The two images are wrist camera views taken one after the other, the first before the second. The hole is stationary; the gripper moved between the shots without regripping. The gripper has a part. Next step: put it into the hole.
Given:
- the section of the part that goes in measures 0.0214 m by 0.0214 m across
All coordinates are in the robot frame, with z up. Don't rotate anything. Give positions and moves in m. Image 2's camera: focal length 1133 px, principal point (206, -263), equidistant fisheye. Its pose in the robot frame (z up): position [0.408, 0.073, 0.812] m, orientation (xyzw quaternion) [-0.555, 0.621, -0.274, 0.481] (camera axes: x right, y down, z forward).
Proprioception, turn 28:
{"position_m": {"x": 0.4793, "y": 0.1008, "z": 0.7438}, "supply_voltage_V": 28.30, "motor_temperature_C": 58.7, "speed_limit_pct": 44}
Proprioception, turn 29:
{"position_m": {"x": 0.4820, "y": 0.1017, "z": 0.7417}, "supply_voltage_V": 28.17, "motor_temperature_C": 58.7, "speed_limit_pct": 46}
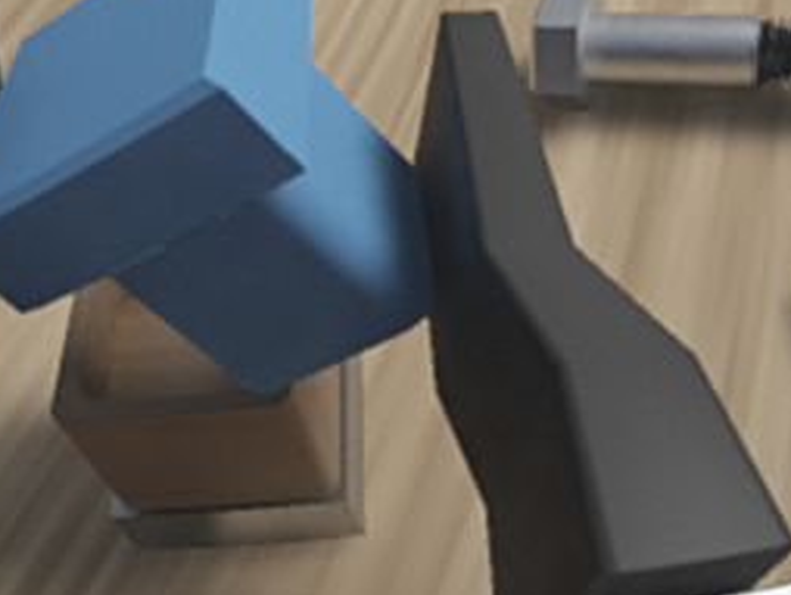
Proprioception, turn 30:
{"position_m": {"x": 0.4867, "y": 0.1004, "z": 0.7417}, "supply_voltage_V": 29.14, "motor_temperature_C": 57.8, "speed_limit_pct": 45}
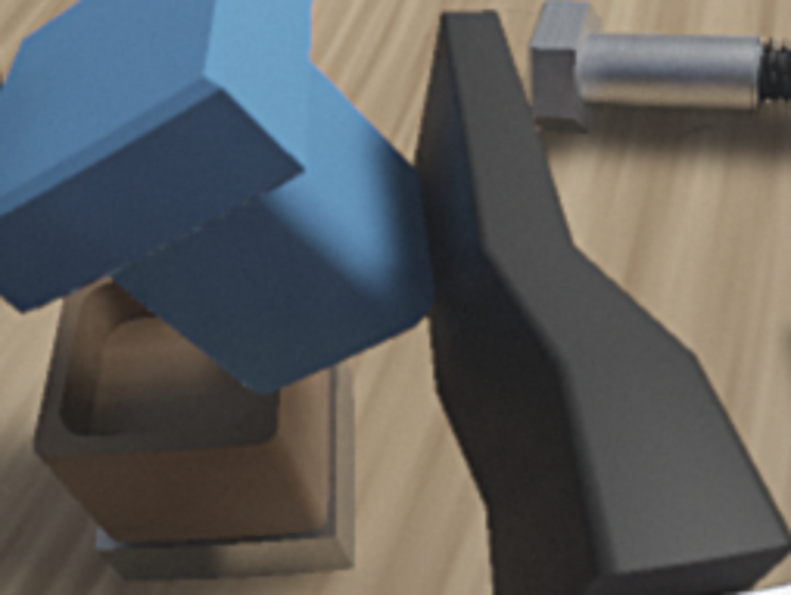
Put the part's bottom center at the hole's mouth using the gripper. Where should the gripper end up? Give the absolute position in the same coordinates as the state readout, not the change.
{"x": 0.4908, "y": 0.1240, "z": 0.7289}
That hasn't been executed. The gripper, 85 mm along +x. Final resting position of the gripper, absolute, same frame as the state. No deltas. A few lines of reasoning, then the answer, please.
Now at {"x": 0.4867, "y": 0.1004, "z": 0.7417}
Move by {"x": 0.0850, "y": 0.0000, "z": 0.0000}
x: 0.4867 + 0.0850 = 0.5717
y: 0.1004 + 0.0000 = 0.1004
z: 0.7417 + 0.0000 = 0.7417
Answer: {"x": 0.5717, "y": 0.1004, "z": 0.7417}
